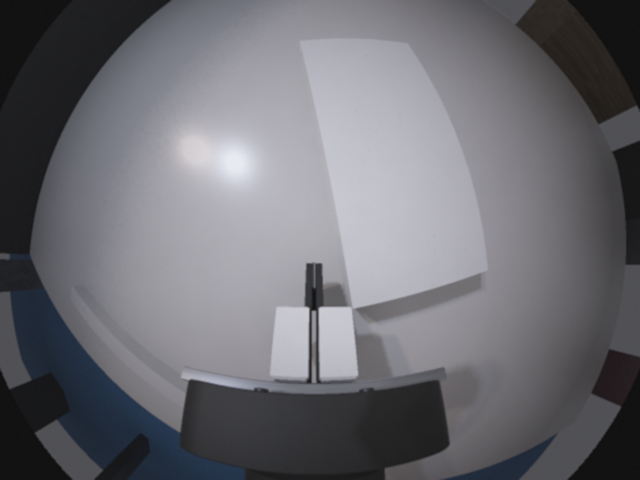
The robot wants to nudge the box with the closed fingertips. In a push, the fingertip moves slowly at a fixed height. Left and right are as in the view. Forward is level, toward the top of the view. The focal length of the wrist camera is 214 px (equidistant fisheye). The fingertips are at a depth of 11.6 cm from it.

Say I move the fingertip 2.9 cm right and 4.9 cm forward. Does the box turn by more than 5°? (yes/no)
yes
